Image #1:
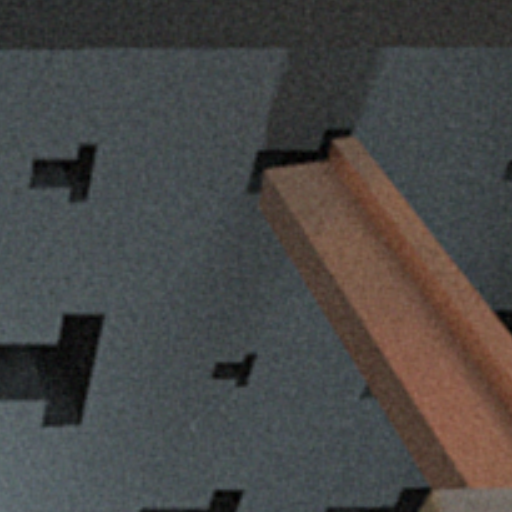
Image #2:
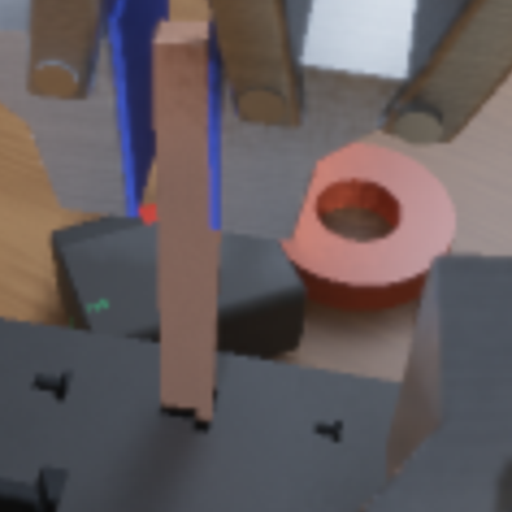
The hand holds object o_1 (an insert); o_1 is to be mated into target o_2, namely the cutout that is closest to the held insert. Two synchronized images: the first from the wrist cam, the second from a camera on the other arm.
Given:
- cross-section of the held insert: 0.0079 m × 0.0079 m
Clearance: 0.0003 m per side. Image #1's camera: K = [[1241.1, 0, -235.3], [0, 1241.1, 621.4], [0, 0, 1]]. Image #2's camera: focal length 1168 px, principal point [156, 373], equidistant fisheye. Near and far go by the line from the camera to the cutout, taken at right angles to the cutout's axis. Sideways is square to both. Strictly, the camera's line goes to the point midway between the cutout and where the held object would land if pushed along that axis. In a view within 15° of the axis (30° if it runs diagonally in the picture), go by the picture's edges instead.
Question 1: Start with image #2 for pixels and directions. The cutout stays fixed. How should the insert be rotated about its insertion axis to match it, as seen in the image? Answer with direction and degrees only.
clockwise 8 degrees
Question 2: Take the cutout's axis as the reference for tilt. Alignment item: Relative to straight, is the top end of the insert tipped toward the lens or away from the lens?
The top end is tipped 2° toward the lens.
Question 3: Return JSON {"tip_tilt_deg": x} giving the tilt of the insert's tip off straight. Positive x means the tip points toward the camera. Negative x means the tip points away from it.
{"tip_tilt_deg": -2}
